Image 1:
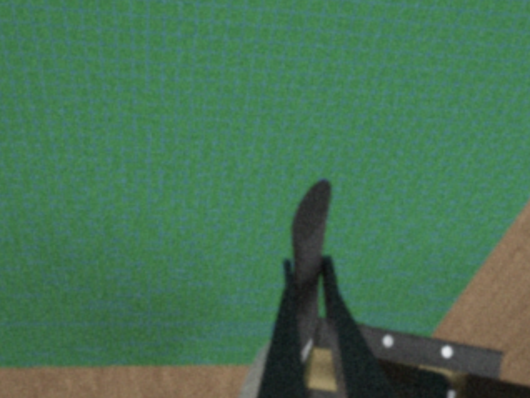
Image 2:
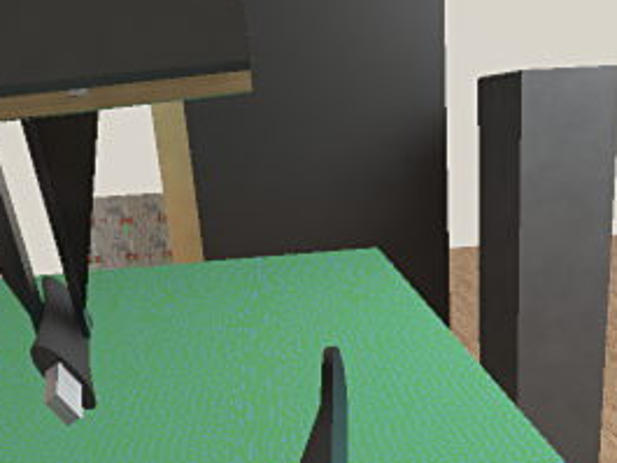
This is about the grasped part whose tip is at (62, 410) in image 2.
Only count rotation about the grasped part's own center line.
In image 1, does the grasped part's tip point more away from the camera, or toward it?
away
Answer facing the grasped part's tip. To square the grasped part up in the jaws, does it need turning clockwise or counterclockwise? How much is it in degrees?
clockwise, 25°
